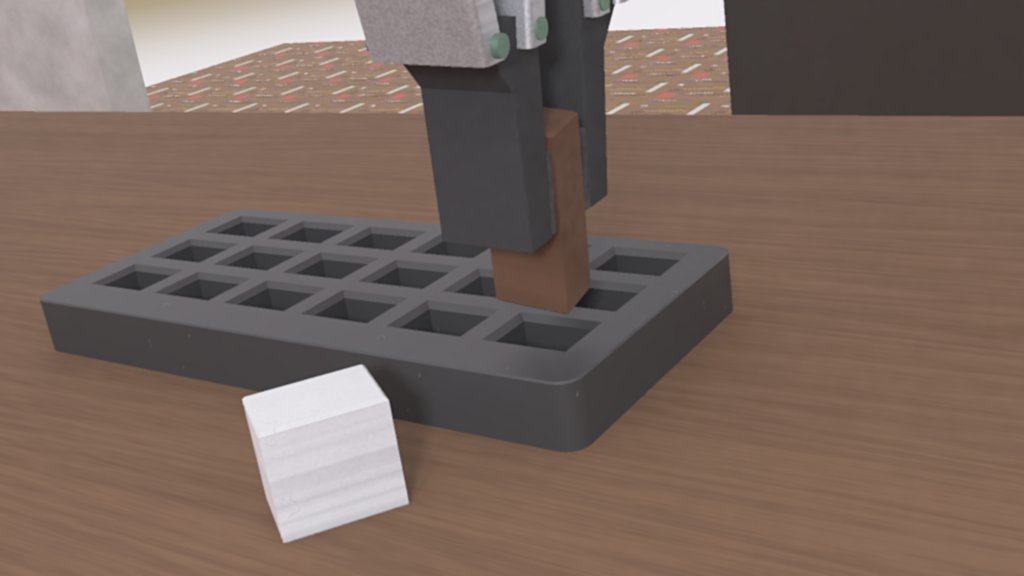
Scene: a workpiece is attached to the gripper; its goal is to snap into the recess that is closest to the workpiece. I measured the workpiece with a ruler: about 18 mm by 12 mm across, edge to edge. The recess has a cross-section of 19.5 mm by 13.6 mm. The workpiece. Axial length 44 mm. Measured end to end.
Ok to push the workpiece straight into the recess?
No. Tilt the workpiece's back end 12° away from the camera, pivoting on its tip. Twist it 4° clockwise, as seen from its back end. Move the workpiece 0.0016 m left and 0.0006 m away from the camera. Then guide it straight in.
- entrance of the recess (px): [542, 330]
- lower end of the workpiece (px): [544, 295]
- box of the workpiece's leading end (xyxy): [501, 277, 586, 314]
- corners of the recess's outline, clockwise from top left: [491, 337], [522, 315], [593, 324], [562, 348]
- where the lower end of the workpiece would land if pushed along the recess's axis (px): [549, 331]
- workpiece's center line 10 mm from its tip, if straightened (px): [538, 254]
